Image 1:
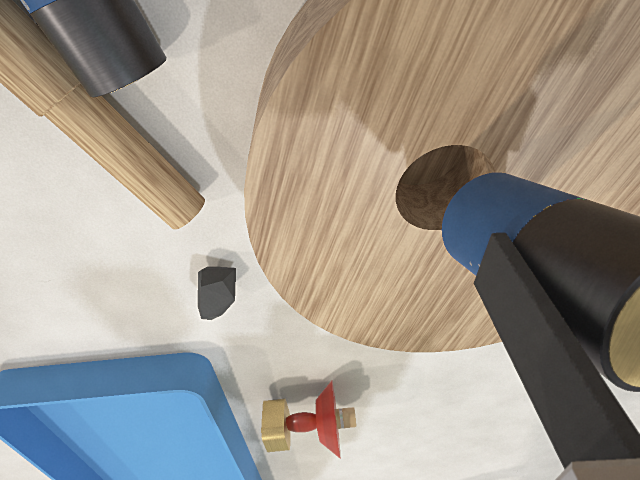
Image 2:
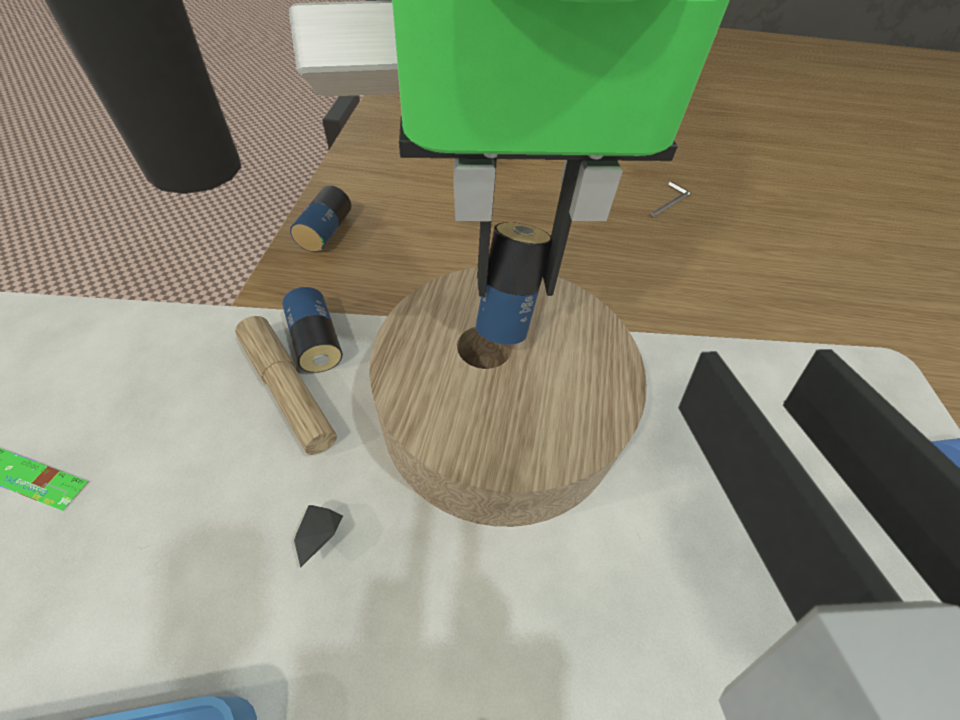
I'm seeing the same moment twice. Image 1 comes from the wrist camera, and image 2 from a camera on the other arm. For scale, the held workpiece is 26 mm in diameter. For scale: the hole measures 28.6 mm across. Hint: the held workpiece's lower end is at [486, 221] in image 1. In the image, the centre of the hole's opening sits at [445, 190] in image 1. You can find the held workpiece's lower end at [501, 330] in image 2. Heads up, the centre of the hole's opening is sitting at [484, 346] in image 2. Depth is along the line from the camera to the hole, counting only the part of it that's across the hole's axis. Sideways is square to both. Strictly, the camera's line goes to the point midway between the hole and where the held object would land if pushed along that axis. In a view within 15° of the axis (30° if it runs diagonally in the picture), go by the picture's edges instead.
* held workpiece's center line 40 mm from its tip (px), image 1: [620, 292]
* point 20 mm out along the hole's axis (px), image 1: [468, 233]
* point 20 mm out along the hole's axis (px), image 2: [486, 320]
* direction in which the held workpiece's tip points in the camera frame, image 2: [-0.17, 0.81, 0.56]
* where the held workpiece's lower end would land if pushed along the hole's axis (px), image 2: [498, 347]
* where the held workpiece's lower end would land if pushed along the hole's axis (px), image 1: [469, 193]
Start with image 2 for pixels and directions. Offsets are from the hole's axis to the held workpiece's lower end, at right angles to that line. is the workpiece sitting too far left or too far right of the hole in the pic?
too far right
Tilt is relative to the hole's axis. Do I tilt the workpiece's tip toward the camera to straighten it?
No.
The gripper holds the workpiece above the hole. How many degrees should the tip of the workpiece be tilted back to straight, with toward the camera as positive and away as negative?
-19°
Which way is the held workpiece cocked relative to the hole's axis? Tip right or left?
left
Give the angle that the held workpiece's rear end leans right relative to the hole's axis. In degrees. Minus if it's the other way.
5
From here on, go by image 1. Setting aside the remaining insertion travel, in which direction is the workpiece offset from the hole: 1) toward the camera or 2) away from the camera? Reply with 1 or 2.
2
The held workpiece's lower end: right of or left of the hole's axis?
right
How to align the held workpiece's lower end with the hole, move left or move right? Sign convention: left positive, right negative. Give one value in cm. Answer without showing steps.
0.54
